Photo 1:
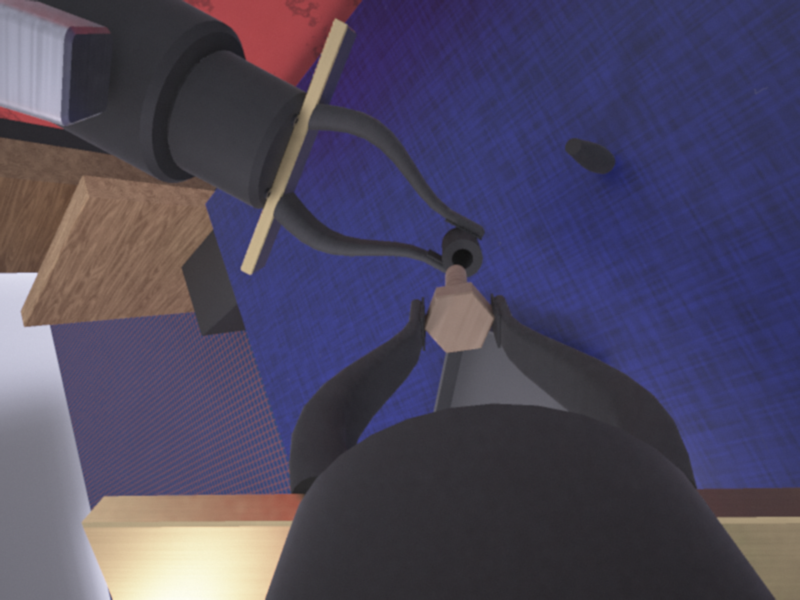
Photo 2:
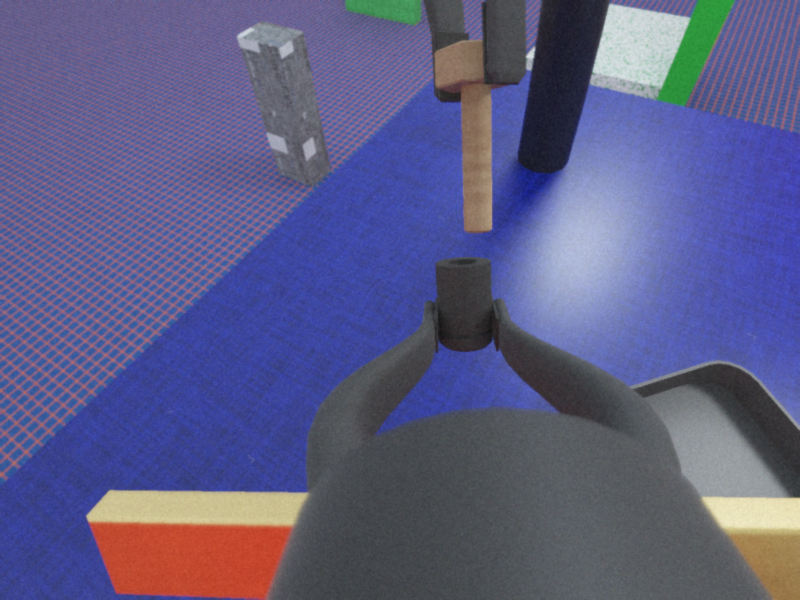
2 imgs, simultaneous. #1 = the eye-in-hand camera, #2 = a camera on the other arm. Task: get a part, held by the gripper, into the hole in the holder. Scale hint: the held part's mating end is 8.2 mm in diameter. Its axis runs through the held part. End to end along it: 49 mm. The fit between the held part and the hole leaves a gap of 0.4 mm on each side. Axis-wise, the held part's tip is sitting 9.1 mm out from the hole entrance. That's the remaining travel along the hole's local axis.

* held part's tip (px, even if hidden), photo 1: (455, 274)
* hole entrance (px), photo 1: (462, 259)
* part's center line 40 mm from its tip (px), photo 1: (458, 312)
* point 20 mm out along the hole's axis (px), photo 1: (465, 273)
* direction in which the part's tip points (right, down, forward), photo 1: [0.09, -0.36, 0.93]
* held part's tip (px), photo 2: (478, 231)
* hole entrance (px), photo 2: (462, 261)
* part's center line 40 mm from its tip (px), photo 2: (475, 85)
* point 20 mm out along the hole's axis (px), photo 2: (460, 195)
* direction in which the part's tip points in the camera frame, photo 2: [0.06, 0.96, 0.27]
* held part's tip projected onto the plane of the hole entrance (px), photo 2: (478, 261)
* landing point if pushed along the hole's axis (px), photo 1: (455, 267)

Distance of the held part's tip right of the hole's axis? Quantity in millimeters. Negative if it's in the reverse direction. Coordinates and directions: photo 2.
5

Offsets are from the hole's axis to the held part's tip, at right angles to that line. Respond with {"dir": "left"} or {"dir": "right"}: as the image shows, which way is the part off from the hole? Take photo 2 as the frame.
{"dir": "right"}

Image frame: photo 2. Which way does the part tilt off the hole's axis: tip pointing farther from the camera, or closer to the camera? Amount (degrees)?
farther, 1°

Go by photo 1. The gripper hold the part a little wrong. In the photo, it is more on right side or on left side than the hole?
Left side
